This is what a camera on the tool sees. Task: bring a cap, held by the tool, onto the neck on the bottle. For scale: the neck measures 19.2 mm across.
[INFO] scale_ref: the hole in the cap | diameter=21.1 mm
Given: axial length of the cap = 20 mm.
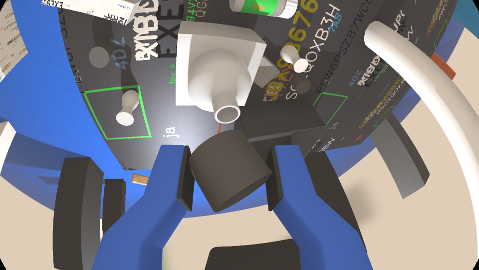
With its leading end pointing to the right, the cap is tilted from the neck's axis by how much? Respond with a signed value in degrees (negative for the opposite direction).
-19.0

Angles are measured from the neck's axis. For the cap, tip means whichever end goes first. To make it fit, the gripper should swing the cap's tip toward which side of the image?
Right

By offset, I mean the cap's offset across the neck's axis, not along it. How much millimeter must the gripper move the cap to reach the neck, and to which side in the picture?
9.9 mm to the right

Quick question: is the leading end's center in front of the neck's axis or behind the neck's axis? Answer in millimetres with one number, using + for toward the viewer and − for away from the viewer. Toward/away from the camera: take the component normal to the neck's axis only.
32.1

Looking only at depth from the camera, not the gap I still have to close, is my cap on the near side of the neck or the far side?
It's on the near side.

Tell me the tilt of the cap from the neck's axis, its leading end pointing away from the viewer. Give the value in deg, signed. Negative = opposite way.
-8.0

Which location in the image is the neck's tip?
[227, 115]

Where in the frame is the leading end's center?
[216, 151]

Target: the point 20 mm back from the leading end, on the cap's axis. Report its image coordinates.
[244, 193]

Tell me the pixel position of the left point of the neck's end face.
[214, 118]

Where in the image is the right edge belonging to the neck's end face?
[240, 112]

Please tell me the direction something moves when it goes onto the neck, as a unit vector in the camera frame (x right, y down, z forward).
[-0.24, -0.78, 0.57]

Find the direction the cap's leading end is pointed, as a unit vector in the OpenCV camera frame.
[-0.55, -0.73, 0.40]

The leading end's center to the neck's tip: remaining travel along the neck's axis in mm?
47.4 mm

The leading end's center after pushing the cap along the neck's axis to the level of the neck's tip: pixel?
[204, 82]

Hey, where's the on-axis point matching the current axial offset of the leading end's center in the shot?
[244, 175]
